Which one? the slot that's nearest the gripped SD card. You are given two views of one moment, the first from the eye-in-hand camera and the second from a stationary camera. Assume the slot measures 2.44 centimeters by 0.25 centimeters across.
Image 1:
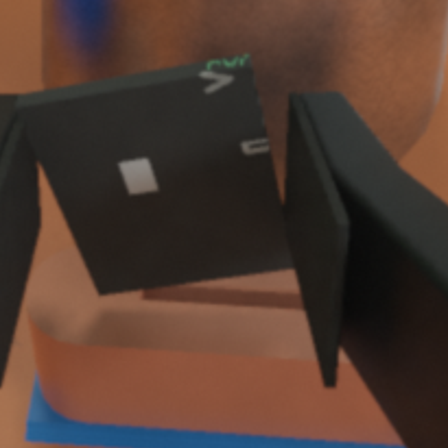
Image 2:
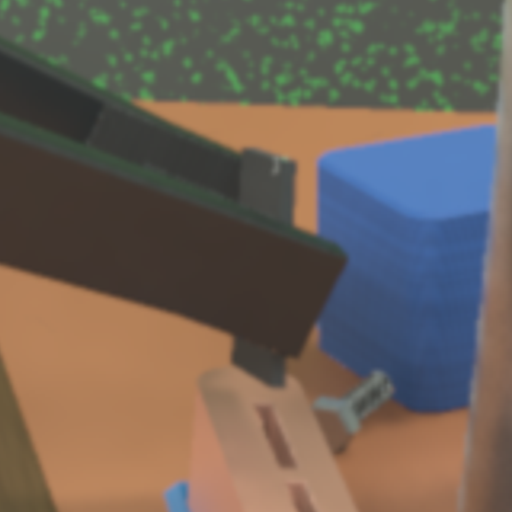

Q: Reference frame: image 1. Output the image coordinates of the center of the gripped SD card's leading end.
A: (195, 277)
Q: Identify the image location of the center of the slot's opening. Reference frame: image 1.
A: (237, 295)
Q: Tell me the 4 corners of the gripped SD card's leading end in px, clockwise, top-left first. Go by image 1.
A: (100, 283), (293, 256), (295, 270), (99, 297)
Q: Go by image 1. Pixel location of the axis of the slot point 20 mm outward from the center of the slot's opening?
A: (247, 191)
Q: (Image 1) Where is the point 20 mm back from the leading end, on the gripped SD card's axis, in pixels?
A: (157, 163)
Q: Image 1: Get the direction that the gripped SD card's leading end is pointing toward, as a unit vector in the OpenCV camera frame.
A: [0.23, 0.72, 0.65]
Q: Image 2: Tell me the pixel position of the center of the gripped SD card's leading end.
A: (257, 376)
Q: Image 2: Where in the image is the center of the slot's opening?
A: (276, 434)
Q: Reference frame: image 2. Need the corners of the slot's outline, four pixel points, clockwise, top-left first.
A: (254, 402), (271, 402), (299, 468), (281, 468)
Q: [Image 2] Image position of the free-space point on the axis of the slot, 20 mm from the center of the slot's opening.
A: (287, 302)
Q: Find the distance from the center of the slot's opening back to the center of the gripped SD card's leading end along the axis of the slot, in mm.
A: 6.6
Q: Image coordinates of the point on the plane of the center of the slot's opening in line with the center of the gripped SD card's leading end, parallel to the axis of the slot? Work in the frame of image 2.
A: (253, 420)
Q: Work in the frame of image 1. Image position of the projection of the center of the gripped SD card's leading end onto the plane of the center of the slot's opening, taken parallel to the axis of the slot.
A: (194, 308)
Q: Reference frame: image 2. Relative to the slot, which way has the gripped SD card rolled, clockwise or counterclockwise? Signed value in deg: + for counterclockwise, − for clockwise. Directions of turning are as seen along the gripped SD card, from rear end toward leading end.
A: 4
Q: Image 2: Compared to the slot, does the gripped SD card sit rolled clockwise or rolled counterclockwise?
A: Counterclockwise
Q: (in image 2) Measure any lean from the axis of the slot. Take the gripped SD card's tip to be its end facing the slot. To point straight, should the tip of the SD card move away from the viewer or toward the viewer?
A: away
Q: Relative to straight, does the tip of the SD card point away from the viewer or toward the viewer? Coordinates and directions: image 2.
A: toward
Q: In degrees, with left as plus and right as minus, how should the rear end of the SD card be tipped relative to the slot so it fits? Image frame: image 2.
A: -2°
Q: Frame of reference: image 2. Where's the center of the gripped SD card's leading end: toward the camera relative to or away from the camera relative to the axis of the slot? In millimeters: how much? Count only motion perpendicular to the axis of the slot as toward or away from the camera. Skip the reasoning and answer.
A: 4.8 mm away
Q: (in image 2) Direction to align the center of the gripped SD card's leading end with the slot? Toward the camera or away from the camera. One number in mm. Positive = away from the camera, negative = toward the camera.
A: -4.8
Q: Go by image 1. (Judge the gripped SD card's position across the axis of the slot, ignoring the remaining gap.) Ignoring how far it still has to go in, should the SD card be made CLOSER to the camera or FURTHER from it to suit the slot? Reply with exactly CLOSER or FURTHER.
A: FURTHER
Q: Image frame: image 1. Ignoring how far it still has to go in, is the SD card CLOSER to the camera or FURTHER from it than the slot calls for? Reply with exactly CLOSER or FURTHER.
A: CLOSER
